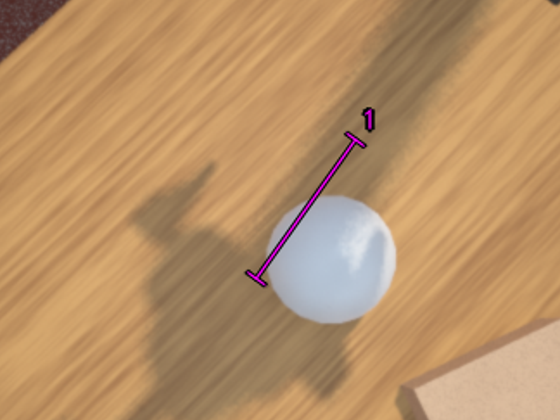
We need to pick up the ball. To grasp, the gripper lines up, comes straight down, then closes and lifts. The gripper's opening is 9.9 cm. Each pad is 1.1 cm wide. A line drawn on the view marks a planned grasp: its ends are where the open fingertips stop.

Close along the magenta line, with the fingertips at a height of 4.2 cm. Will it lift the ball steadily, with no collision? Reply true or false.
false
